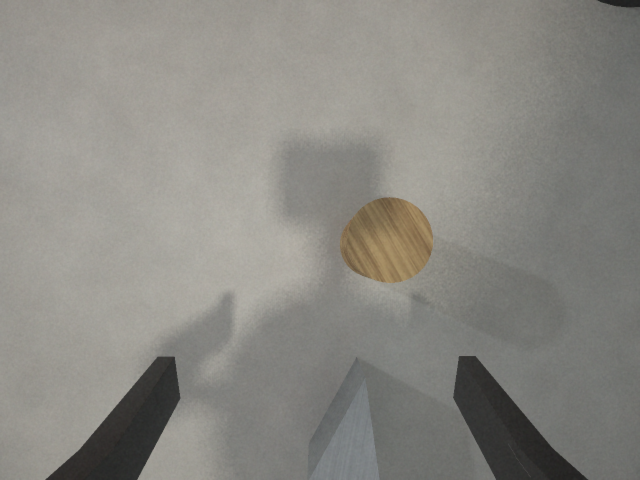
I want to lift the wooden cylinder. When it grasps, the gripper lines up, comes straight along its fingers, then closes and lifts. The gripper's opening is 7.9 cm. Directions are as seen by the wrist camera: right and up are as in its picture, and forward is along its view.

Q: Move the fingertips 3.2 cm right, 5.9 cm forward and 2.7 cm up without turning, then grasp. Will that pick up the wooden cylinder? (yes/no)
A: yes

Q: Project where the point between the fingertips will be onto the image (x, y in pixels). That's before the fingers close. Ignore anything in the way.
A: (388, 266)

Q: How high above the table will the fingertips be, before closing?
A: 2.2 cm

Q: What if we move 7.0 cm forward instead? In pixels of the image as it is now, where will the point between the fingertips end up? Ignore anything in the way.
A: (318, 319)

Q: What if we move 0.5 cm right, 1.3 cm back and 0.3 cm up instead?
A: (336, 387)

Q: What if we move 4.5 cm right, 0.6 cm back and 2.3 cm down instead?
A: (486, 473)

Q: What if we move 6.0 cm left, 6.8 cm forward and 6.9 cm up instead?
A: (194, 178)

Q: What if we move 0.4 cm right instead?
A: (332, 377)

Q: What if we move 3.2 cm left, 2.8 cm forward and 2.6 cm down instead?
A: (229, 416)
